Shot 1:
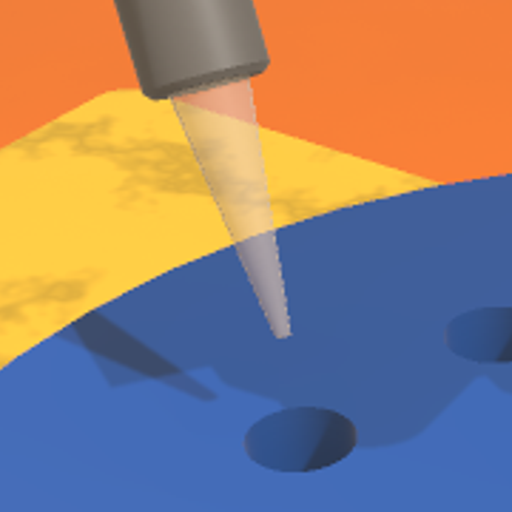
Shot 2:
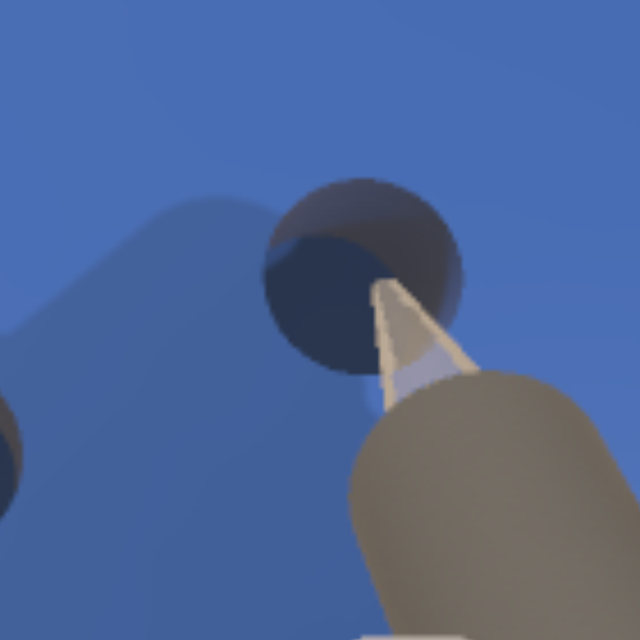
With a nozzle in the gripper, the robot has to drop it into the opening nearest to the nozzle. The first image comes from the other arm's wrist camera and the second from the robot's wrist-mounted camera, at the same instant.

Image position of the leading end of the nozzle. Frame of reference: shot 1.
[283, 336]

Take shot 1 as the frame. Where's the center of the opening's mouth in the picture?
[300, 439]

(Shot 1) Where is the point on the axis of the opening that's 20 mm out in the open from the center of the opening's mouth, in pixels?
[285, 312]

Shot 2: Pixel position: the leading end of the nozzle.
[386, 291]

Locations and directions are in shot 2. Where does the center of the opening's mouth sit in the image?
[362, 276]

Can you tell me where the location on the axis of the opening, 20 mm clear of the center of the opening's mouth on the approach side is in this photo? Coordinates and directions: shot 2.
[395, 242]

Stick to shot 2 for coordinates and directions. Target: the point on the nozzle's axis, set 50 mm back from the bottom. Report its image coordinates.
[533, 606]

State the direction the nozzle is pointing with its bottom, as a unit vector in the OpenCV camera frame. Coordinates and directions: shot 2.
[0.00, -0.35, 0.94]

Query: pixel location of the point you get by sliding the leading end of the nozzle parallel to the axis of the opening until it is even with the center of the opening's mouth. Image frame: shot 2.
[363, 313]

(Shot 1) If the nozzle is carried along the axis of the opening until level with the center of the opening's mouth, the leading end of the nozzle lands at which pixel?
[294, 427]

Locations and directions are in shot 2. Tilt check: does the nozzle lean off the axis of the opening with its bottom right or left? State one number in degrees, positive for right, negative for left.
-3

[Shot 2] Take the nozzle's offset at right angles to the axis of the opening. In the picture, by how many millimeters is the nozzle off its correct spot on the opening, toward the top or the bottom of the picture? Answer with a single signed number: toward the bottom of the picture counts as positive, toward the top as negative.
+2.9 mm

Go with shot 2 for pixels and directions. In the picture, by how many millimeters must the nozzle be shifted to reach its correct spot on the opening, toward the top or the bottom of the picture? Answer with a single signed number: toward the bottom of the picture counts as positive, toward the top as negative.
-2.9 mm

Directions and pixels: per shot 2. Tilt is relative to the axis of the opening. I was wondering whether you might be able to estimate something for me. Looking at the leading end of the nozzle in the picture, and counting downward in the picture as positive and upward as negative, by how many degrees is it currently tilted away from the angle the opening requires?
-29°

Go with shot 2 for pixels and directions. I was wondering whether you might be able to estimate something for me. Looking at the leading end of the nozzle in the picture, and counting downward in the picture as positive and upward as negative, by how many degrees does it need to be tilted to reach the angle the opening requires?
+29°

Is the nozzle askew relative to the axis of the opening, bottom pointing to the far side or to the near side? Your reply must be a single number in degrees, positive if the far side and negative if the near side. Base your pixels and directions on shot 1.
-28

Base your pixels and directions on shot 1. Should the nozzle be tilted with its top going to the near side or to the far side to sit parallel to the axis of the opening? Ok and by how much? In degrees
Near side, 28 deg
